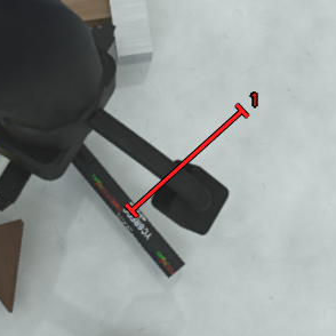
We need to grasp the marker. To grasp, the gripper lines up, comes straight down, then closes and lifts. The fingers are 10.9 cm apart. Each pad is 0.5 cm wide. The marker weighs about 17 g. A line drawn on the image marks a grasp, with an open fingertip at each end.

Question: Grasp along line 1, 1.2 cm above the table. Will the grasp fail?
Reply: Yes.
